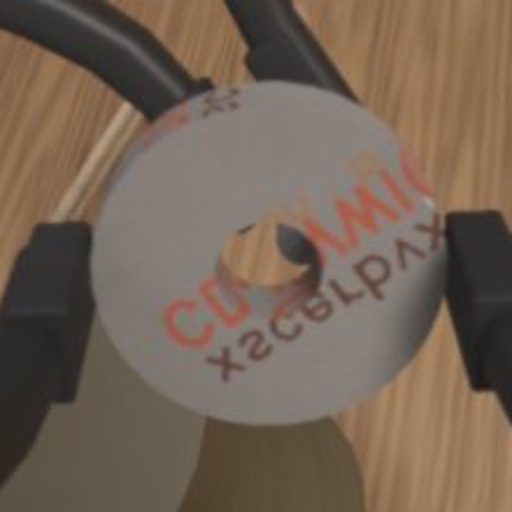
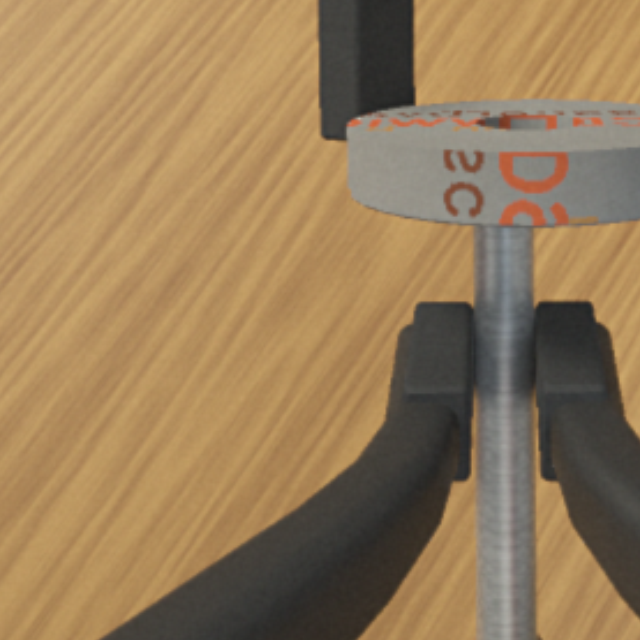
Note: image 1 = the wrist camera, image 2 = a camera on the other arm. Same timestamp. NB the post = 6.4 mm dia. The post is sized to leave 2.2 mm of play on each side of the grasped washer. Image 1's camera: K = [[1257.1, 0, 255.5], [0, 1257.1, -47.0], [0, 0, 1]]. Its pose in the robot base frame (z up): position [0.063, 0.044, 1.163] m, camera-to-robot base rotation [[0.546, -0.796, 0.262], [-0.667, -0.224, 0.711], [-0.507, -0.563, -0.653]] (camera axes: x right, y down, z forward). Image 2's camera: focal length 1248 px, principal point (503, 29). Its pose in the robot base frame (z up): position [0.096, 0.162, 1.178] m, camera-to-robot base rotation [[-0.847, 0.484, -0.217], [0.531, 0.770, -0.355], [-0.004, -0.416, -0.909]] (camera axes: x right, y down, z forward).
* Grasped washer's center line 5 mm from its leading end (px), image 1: (269, 263)
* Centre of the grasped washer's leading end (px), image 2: (530, 187)
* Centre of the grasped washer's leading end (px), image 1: (268, 239)
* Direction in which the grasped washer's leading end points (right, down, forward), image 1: [0.00, -0.27, 0.96]
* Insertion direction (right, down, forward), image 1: [0.00, -0.27, 0.96]

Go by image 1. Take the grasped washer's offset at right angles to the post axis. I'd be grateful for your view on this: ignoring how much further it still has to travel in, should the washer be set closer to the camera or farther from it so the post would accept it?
farther

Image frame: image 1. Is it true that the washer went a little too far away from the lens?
No
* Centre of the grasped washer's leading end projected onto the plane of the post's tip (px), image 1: (268, 230)

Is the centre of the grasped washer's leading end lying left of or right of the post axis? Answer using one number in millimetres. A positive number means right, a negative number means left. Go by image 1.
-4.0

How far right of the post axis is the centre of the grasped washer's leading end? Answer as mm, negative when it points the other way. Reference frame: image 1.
-4.0
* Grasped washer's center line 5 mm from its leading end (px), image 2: (529, 138)
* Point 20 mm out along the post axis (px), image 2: (502, 7)
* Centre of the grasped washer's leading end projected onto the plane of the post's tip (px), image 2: (530, 207)
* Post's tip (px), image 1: (305, 239)
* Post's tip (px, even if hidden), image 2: (503, 201)
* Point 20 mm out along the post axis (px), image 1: (314, 343)

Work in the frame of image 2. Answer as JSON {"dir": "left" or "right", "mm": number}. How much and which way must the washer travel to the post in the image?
{"dir": "left", "mm": 2.7}

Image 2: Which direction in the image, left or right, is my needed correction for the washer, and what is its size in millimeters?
Left, 2.7 mm
